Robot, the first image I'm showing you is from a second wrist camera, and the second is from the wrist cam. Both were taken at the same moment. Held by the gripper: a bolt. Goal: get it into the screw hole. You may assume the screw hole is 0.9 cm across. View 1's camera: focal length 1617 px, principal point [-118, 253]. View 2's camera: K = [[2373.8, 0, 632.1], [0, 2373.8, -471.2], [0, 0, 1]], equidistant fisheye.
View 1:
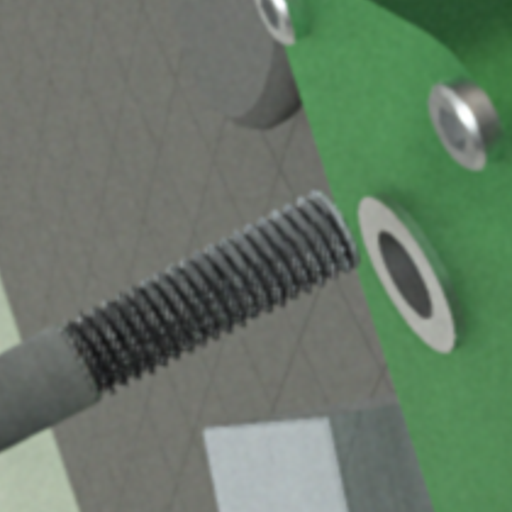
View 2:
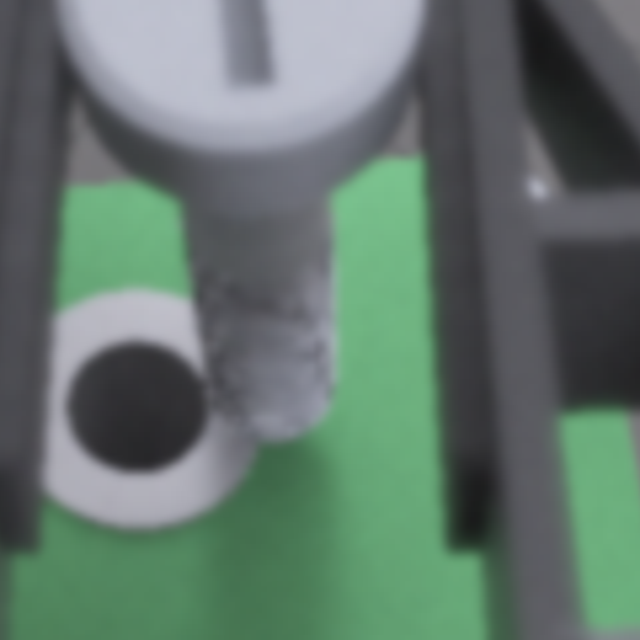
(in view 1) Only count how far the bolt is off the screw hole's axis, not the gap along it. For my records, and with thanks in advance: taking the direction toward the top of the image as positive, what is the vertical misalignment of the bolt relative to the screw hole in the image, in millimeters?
+6 mm

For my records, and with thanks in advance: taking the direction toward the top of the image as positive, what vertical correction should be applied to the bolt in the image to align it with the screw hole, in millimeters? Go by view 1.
-6 mm

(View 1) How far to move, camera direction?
5 mm away from the camera.

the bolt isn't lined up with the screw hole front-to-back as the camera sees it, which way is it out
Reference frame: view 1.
forward, toward the camera
